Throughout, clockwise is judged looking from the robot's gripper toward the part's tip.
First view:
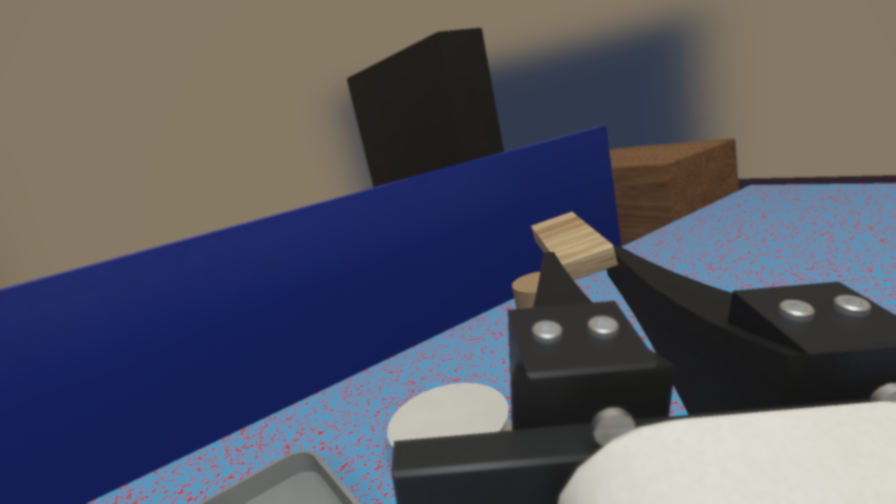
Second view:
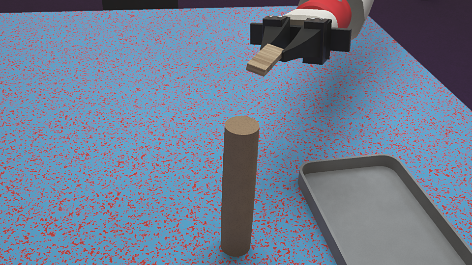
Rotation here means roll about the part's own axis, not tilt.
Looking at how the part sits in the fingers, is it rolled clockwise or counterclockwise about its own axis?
counterclockwise
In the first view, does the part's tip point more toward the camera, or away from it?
away
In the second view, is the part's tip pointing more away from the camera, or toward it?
toward
